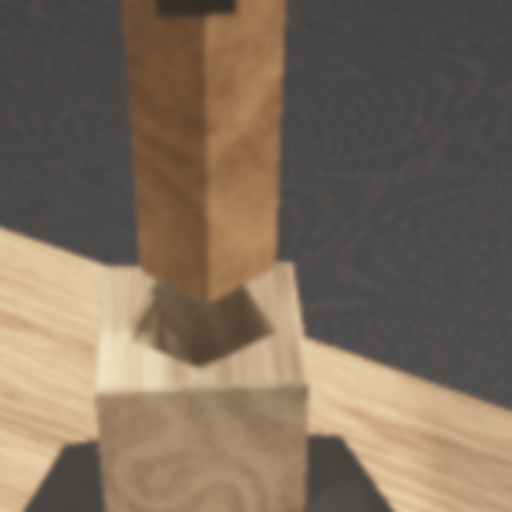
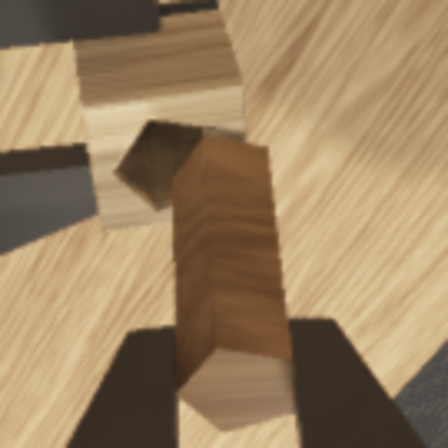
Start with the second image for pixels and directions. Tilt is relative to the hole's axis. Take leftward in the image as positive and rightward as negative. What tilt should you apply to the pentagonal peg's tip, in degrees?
6.7°
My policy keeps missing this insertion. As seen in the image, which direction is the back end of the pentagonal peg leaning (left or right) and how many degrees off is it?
Left, 6.7 degrees
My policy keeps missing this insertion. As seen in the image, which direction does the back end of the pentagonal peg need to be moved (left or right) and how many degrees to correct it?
Right, 6.7 degrees
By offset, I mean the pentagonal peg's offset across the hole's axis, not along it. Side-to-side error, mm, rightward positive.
6 mm
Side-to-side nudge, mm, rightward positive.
-6 mm
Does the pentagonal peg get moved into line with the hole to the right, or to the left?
left
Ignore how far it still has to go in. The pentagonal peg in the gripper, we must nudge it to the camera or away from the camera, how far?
To the camera, 2 mm.
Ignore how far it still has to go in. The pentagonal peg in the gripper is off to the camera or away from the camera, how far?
Away from the camera, 2 mm.
